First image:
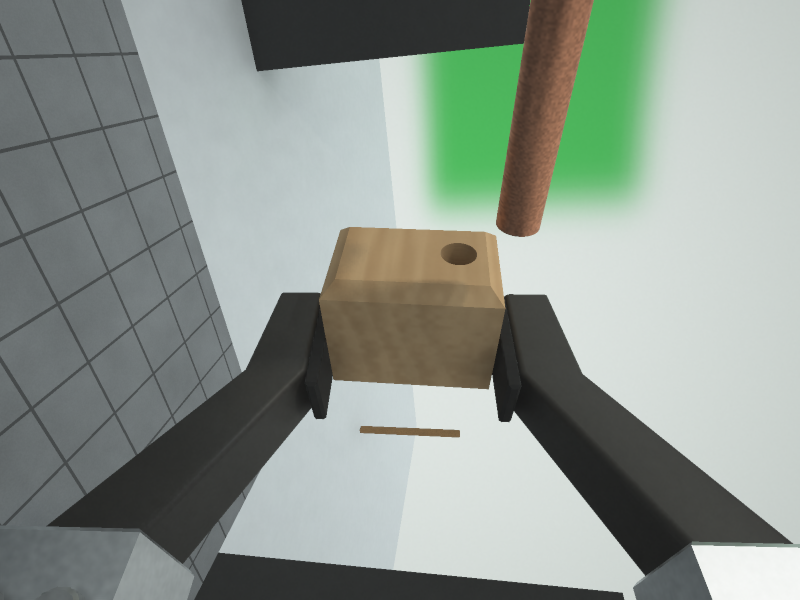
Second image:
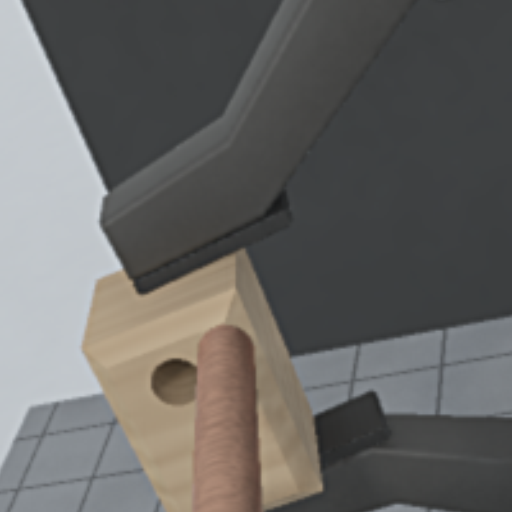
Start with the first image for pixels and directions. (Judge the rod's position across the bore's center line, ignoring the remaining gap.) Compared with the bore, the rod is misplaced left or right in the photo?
Right
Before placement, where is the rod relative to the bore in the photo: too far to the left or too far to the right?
It's too far to the right.
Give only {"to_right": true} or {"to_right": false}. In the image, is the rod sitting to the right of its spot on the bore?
{"to_right": true}
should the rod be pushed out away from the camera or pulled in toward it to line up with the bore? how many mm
pushed out away from the camera, 7.2 mm
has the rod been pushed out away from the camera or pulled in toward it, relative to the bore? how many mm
pulled in toward the camera, 7.2 mm
